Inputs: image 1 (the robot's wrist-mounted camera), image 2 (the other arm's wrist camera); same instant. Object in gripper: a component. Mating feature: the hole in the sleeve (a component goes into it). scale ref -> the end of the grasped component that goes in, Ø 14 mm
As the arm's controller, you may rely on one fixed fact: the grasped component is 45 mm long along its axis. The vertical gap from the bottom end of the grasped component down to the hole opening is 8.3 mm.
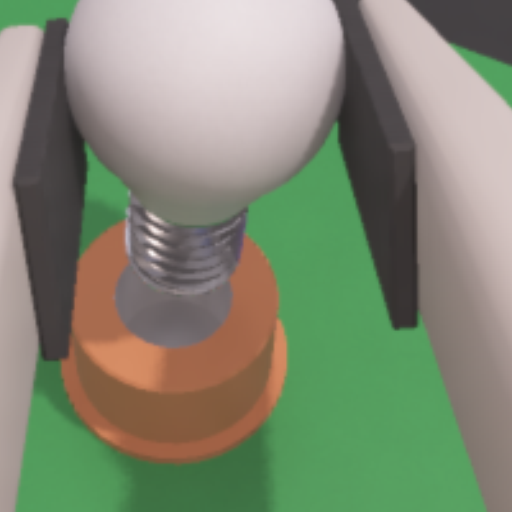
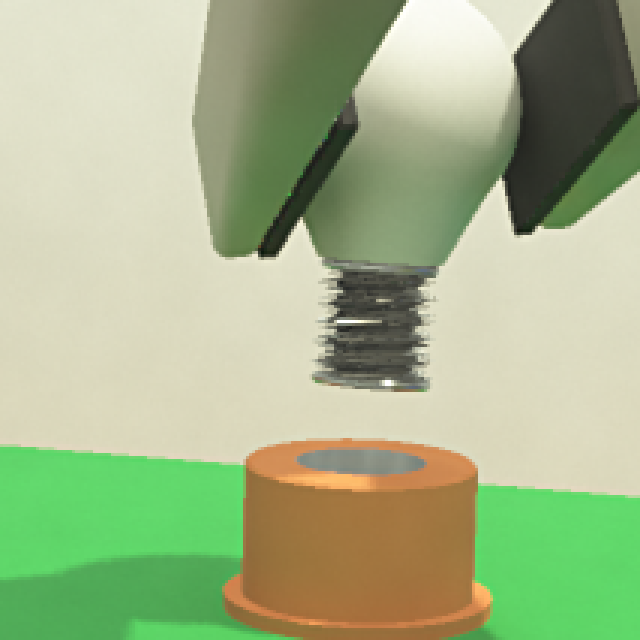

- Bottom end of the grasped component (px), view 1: (182, 252)
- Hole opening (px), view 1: (173, 295)
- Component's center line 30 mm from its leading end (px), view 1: (204, 74)
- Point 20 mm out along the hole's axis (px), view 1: (172, 205)
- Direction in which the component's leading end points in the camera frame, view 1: [-0.09, 0.66, 0.75]
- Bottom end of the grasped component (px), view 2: (370, 386)
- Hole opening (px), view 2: (361, 461)
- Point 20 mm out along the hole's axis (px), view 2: (366, 283)
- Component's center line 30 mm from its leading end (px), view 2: (391, 117)
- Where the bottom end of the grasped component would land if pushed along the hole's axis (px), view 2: (368, 459)
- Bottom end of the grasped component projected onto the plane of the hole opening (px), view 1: (182, 287)

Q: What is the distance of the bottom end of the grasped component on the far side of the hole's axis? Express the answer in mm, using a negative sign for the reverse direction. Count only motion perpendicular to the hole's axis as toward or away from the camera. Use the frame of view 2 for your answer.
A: 1

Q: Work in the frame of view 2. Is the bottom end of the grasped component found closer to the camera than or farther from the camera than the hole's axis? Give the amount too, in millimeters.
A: Farther, 1 mm

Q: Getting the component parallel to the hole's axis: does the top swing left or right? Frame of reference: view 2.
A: Left

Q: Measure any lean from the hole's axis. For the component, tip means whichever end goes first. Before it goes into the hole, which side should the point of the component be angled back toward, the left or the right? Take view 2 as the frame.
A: It should be angled back toward the right.

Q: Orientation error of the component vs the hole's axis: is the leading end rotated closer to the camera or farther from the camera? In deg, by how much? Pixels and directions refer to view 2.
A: Closer, 6 degrees

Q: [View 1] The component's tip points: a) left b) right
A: a
